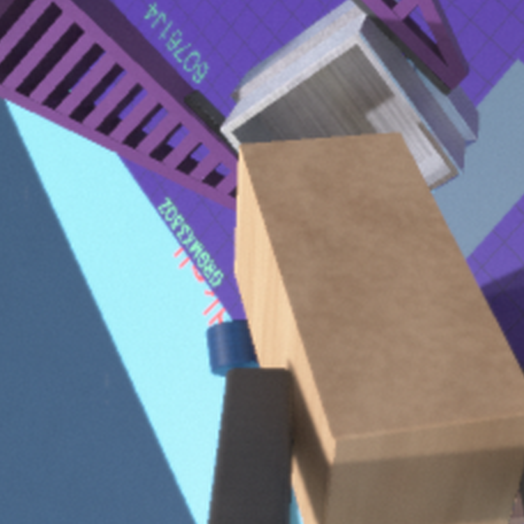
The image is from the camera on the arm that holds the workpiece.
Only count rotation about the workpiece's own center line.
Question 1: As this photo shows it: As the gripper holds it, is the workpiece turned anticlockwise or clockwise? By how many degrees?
clockwise, 4 degrees
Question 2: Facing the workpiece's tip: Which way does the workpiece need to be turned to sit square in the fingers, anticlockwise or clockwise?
clockwise
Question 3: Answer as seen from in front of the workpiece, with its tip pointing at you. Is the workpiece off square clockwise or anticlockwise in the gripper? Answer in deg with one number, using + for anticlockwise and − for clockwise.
+4
